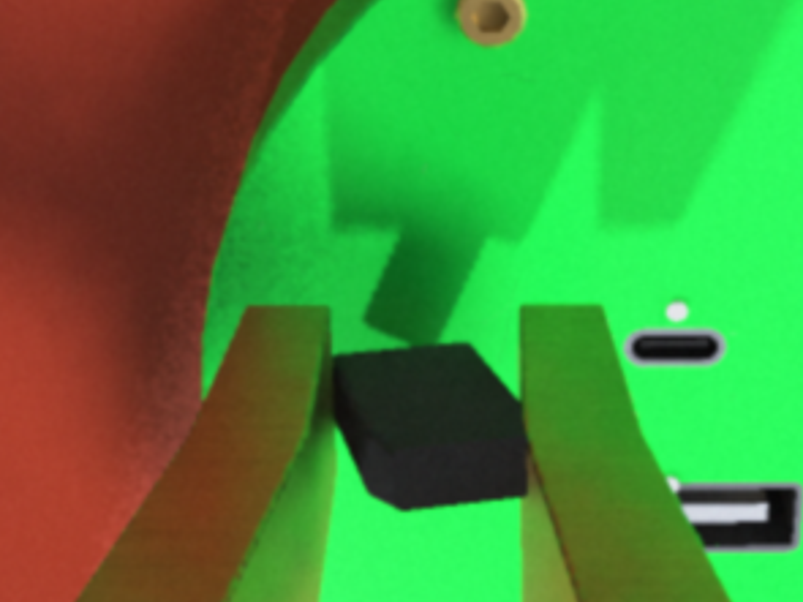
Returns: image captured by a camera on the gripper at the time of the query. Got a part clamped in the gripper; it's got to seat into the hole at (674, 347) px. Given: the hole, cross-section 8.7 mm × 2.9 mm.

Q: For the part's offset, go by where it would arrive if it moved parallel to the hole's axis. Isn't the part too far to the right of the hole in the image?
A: No

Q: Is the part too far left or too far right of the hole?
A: left

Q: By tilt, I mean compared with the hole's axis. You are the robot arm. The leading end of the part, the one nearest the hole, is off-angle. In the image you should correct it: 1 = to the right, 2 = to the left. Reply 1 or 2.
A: 1

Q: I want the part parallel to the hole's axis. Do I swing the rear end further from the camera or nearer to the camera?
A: Further

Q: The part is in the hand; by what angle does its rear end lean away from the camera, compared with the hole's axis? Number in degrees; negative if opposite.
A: -16.8

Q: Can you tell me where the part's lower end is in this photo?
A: (390, 360)

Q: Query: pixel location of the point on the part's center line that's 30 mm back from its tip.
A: (448, 452)

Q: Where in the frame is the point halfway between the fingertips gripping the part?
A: (426, 390)

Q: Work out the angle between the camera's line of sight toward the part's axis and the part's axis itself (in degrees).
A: 17.1°

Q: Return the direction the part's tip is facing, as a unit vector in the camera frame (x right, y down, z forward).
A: [-0.24, -0.10, 0.97]

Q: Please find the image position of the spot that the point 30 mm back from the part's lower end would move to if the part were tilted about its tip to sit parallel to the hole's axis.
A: (370, 555)

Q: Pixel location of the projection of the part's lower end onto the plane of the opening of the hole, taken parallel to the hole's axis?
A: (390, 354)

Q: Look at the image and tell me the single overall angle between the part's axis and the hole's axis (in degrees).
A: 21.2°
